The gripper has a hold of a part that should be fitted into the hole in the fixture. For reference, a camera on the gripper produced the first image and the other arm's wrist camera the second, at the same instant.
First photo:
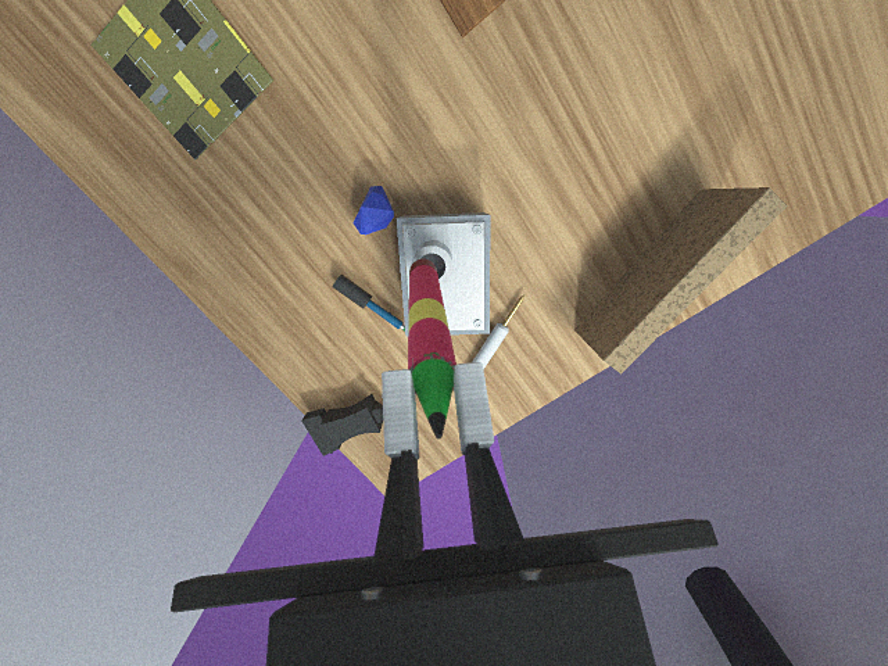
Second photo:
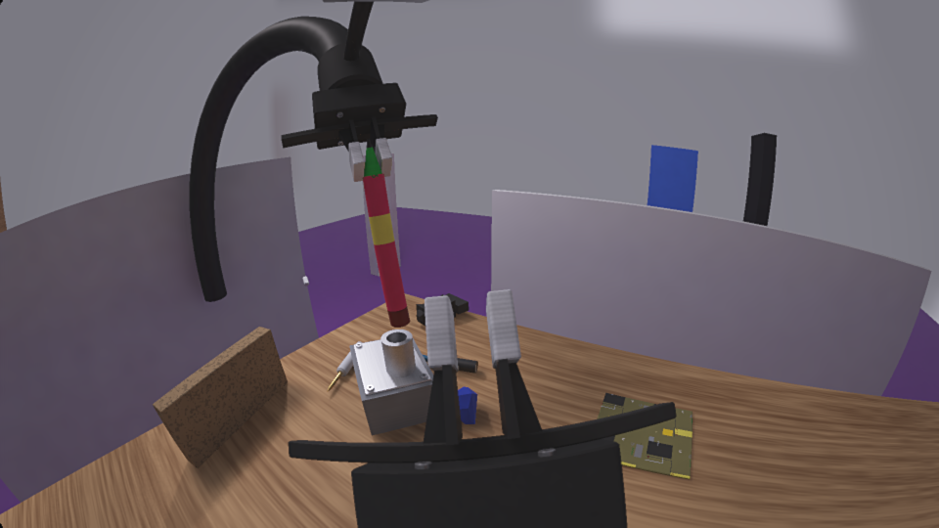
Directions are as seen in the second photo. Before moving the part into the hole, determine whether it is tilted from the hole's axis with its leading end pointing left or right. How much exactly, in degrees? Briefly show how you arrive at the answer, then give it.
Leading end at [400, 323]
50 mm back along its center line: [388, 264]
If it were straight, that would be at [394, 265]
The difference has a component of 6.1 px left
At about 1.3 px/mm, that's 6.1 / 1.3 = 4.7 mm
Its rear end leans asin(4.7 / 50) = 5° that way, so its leading end points right
Answer: 5° right
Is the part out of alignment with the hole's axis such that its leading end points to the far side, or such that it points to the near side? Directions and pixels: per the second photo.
near side
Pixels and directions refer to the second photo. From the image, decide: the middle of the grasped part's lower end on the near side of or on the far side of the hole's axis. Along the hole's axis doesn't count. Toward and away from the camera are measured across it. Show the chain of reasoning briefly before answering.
Leading end at [400, 323], hole at [396, 337]
Gap along the axis ≈ 11.6 mm
Pushed straight in, it lands at [402, 335]
Its miss has a component of 0.9 px to the far side
Scale that way ≈ 0.62 px/mm
Offset = 0.9 / 0.62 = 1.5 mm
Answer: far side
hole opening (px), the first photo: [432, 267]
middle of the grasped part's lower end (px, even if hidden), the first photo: [423, 271]
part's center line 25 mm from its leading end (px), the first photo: [424, 285]
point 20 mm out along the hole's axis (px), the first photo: [430, 273]
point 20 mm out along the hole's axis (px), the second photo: [393, 316]
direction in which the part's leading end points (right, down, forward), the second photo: [0.12, 0.95, 0.27]
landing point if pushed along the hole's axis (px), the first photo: [424, 268]
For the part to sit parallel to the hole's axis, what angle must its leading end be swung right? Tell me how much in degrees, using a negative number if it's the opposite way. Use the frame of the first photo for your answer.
5
